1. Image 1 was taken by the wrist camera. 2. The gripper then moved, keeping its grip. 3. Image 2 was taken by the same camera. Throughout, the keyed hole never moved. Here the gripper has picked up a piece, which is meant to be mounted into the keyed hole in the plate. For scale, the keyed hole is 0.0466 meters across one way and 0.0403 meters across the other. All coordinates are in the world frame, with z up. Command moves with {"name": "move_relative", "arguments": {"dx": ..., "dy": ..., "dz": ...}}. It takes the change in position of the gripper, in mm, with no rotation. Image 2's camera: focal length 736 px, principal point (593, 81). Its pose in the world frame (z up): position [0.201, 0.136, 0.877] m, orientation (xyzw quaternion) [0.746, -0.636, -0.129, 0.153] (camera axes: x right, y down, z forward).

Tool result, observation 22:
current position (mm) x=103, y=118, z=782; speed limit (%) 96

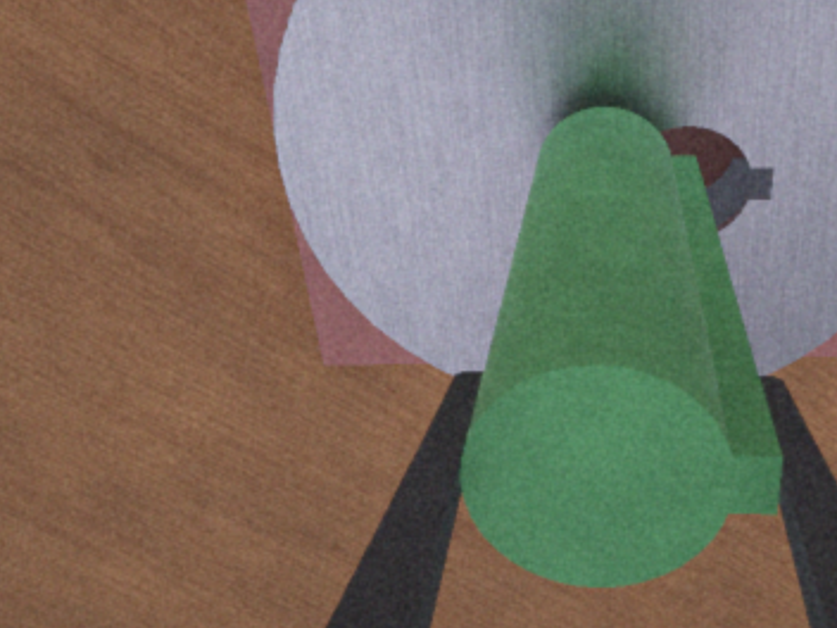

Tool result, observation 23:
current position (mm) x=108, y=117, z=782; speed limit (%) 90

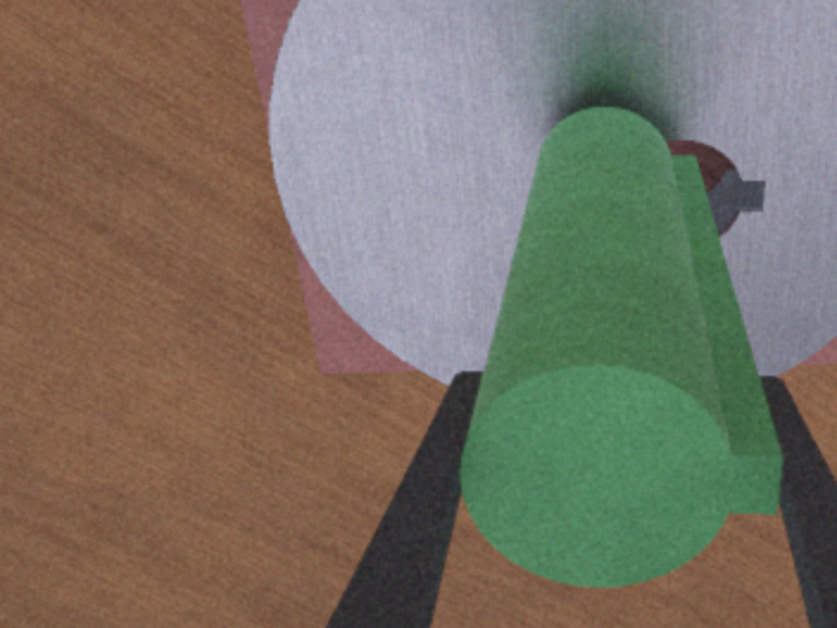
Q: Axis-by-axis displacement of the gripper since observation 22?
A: x=5, y=-1, z=0

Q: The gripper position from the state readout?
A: x=108, y=117, z=782
